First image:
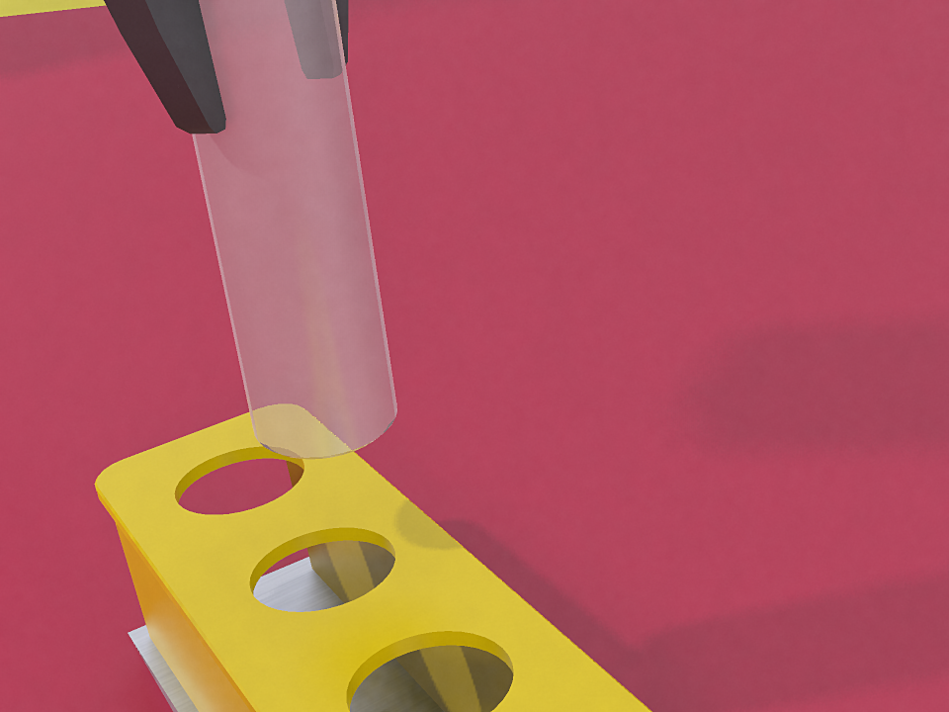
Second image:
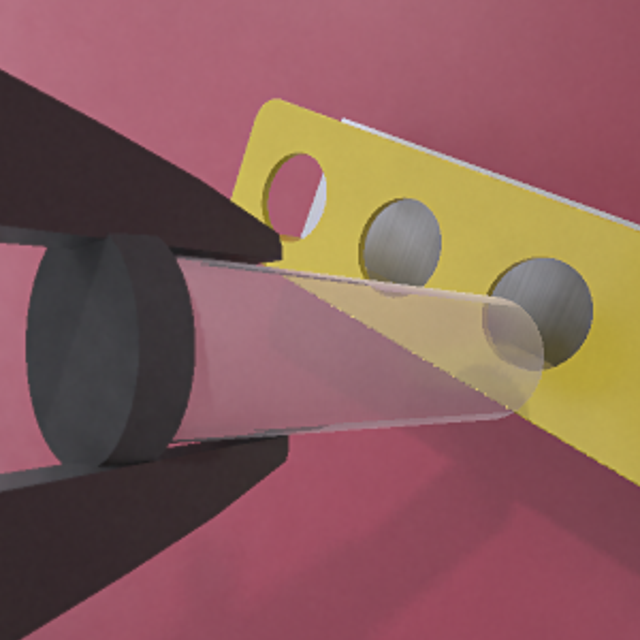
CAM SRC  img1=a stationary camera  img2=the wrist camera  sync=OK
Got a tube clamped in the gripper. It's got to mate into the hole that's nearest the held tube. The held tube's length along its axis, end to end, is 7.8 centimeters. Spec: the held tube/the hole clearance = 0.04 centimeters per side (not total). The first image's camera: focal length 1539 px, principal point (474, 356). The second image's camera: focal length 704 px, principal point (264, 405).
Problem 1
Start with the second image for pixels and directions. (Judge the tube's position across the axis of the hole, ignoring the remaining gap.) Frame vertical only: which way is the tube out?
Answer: Toward the bottom

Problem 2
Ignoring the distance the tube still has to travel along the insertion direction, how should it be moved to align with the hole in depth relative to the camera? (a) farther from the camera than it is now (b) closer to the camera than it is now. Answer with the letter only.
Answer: a

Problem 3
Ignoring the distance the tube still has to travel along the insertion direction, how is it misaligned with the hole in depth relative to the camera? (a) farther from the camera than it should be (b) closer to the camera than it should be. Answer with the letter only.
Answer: b

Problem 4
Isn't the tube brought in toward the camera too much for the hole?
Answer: Yes

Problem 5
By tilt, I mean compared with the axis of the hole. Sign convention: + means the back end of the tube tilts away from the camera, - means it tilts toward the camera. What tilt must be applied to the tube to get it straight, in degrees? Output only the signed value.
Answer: -5.1

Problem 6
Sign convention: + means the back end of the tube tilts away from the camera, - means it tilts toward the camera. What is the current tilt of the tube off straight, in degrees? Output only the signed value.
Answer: +5.1

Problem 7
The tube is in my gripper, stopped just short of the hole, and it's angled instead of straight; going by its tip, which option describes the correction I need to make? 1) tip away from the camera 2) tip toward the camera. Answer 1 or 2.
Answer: 1

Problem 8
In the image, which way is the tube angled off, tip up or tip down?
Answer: Tip down

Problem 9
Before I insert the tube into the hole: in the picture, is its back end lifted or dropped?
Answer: Lifted
